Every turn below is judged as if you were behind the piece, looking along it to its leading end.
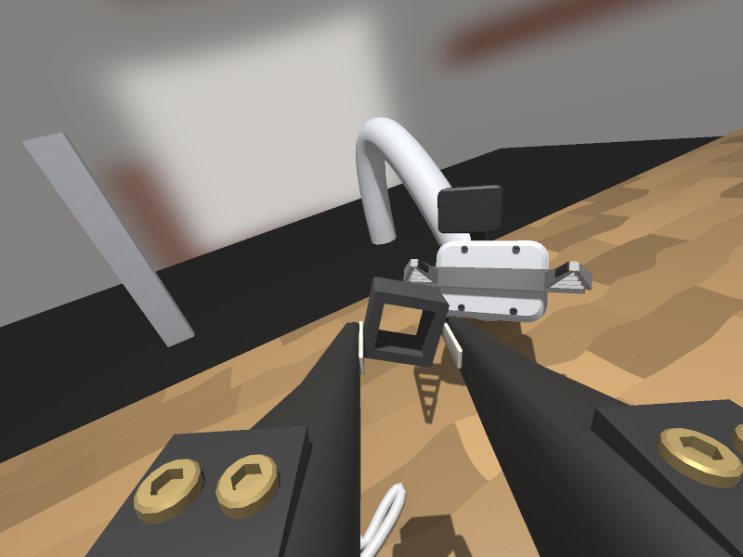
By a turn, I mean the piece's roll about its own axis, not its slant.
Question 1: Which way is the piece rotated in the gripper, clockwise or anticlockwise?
Clockwise

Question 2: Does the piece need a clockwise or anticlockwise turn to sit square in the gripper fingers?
Anticlockwise
